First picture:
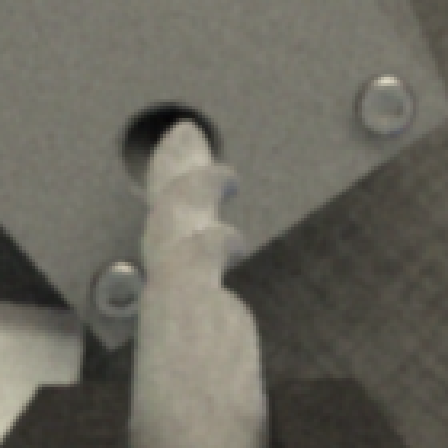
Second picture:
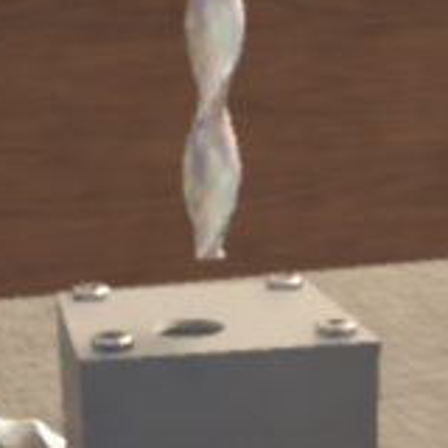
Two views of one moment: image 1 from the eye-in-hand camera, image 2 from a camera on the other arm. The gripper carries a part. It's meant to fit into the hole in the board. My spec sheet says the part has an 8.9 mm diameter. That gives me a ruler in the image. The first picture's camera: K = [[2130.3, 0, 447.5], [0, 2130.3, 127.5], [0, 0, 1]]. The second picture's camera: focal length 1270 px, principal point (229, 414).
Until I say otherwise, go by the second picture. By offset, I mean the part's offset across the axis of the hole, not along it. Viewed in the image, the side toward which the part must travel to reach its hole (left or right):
Left
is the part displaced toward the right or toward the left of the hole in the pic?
toward the right
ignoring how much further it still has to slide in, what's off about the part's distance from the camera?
it's too far
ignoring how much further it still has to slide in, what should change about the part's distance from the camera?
make it closer
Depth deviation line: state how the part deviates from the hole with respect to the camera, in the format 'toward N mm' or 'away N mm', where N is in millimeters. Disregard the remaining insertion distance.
away 2 mm
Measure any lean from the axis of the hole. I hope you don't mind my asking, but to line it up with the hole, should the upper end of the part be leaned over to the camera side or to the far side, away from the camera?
Camera side
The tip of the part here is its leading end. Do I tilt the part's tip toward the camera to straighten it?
No.
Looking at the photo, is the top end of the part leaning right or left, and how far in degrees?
Right, 2°
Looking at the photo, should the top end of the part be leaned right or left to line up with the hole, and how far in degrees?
Left, 2°
